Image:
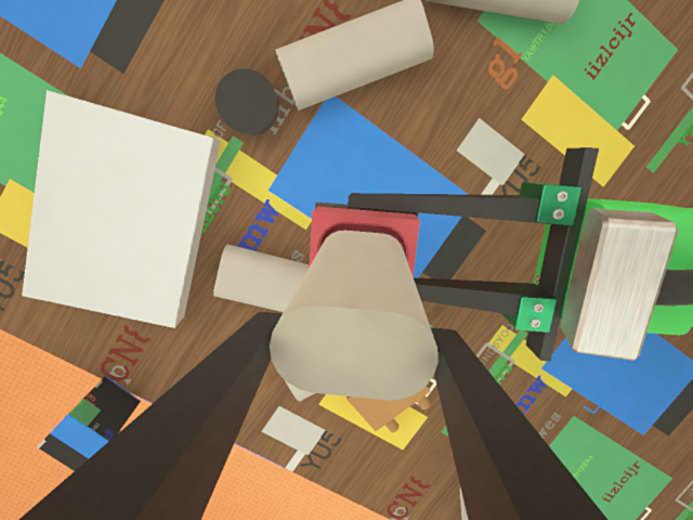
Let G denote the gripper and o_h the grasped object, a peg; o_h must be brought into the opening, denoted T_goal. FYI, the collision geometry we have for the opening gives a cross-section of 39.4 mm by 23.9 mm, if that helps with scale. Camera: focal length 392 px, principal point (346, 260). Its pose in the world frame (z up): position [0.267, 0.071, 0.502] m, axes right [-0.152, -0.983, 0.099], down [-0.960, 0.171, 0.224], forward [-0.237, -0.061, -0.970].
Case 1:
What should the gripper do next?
It's lined up and straight, so push it straight in.

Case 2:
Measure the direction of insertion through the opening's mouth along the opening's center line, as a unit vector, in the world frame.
[0.00, -0.16, -0.99]

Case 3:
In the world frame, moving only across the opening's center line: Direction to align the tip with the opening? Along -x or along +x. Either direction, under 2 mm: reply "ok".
ok
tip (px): (362, 255)
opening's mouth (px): (362, 251)
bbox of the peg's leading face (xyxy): [321, 230, 403, 279]
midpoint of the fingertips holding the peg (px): (355, 327)

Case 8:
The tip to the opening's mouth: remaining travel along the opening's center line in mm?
Unclear from nearly end-on: about 0 to 13 mm. A look from the side would help.
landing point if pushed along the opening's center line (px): (362, 251)
